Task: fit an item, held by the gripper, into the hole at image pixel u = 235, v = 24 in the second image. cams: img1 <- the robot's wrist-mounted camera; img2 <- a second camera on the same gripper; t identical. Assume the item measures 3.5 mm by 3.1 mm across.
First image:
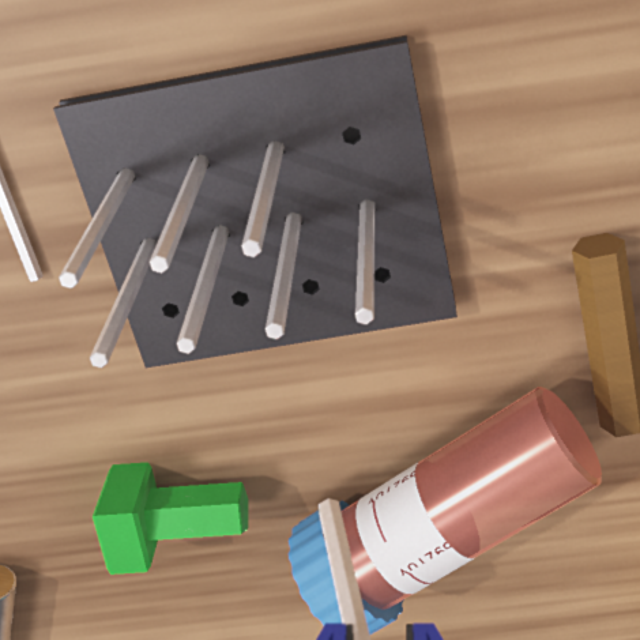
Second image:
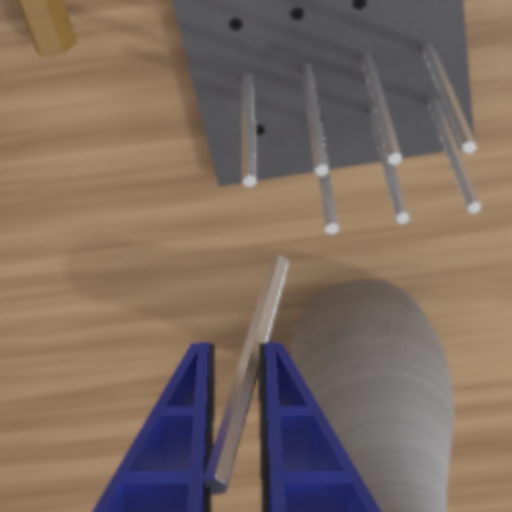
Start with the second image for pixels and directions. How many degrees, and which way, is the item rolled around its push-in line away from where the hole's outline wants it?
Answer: 11° clockwise.
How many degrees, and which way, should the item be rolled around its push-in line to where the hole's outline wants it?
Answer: 11° counterclockwise.
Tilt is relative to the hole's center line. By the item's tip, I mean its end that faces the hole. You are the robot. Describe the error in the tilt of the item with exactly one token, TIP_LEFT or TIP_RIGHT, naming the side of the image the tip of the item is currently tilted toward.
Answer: TIP_RIGHT
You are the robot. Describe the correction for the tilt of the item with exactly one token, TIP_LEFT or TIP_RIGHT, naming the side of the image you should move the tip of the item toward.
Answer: TIP_LEFT
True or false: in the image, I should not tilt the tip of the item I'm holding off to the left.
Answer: False
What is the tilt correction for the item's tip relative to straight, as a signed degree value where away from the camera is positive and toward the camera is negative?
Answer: -8°
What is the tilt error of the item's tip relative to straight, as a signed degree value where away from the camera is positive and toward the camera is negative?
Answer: +8°
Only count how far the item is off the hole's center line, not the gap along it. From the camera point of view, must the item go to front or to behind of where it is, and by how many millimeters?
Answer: To front, 6.9 mm
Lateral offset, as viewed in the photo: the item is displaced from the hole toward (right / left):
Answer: Right
